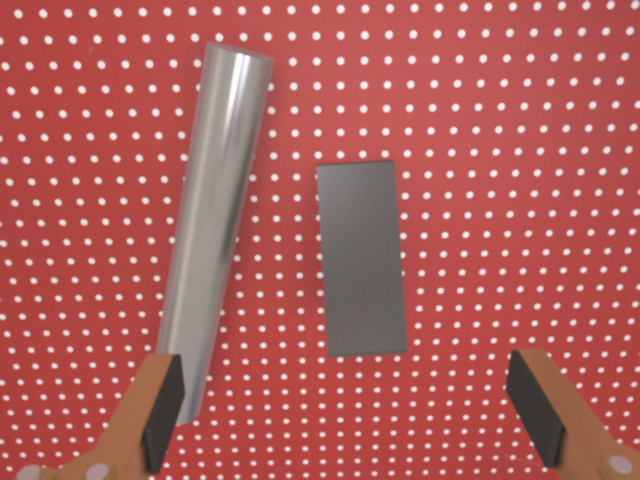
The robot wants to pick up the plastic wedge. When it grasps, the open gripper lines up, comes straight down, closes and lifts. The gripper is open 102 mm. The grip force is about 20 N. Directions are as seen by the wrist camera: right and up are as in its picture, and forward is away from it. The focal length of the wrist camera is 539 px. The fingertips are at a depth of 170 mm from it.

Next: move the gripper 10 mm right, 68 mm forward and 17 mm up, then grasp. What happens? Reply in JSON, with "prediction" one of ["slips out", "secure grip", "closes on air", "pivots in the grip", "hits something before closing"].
{"prediction": "closes on air"}

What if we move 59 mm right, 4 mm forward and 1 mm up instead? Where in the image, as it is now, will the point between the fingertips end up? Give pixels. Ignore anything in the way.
(527, 365)

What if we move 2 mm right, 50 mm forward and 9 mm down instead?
(346, 363)
